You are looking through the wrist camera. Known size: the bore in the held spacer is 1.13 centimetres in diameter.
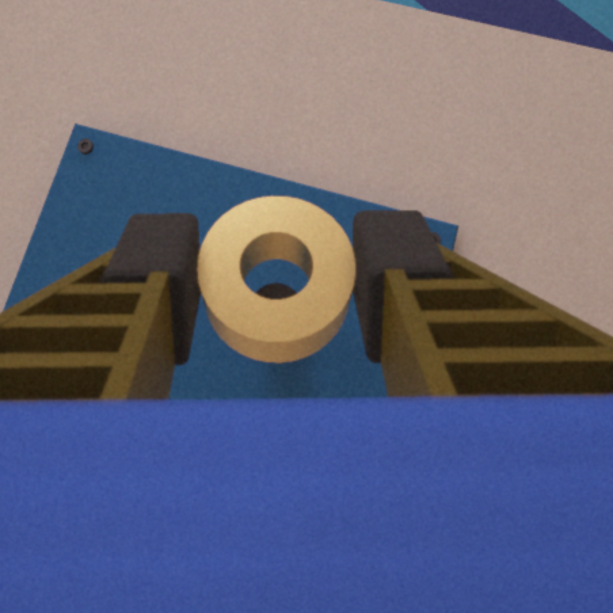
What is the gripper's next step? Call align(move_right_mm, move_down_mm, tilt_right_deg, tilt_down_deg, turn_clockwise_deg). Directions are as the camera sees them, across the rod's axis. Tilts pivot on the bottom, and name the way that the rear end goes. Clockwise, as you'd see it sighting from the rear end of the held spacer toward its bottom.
align(-1.4, 1.4, -3, 16, 0)
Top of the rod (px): [275, 310]
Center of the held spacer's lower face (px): [276, 290]
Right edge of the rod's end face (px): [303, 310]
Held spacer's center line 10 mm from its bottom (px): [276, 265]
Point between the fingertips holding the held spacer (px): [276, 253]
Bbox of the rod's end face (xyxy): [249, 283, 302, 338]
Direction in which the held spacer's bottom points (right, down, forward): [0.02, 0.54, 0.84]
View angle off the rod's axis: 6 degrees
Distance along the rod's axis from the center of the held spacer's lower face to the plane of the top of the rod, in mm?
Can't tell exactly when looking along the axis: roughly 16 to 31 mm. A look from the side would settle it.
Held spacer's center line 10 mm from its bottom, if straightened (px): [272, 283]
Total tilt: 16 degrees
